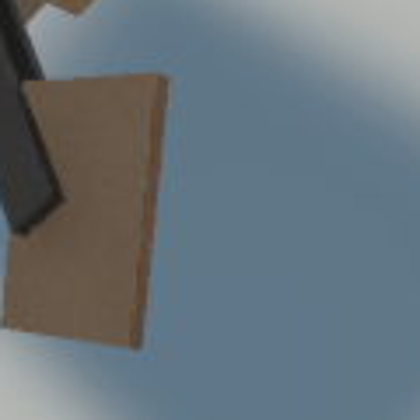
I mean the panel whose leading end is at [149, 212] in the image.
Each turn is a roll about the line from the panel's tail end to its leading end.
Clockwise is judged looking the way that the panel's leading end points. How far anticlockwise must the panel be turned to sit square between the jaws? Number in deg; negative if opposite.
5

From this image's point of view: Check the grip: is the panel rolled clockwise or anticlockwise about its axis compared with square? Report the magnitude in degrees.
5 deg anticlockwise

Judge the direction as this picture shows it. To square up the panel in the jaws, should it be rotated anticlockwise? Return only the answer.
no
